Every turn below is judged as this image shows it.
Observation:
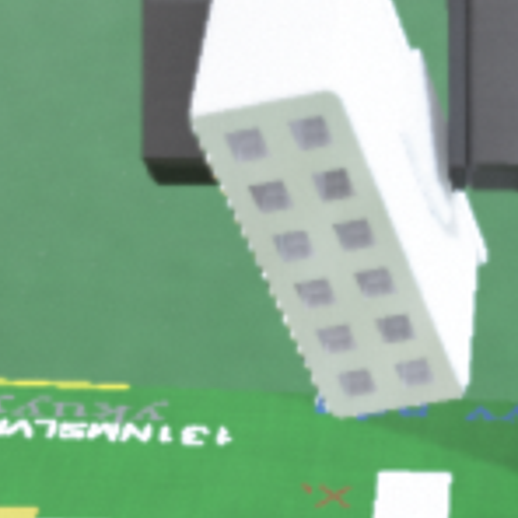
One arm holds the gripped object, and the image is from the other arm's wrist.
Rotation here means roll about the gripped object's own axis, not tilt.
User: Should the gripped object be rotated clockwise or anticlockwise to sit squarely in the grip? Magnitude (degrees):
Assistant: clockwise, 18°
